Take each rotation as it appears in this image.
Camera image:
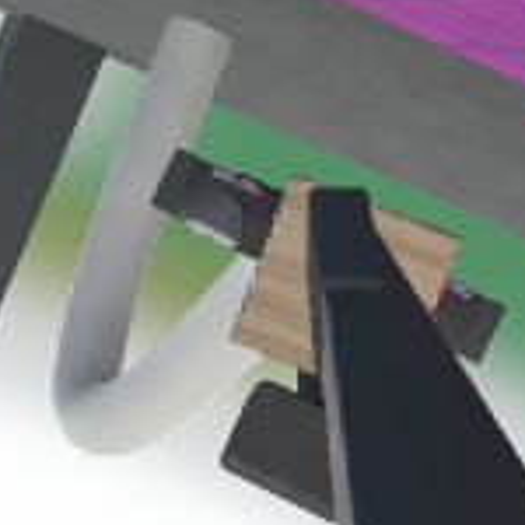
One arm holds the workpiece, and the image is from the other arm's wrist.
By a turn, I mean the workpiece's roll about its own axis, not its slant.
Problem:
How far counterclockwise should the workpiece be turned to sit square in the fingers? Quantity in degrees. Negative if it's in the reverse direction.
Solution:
-5
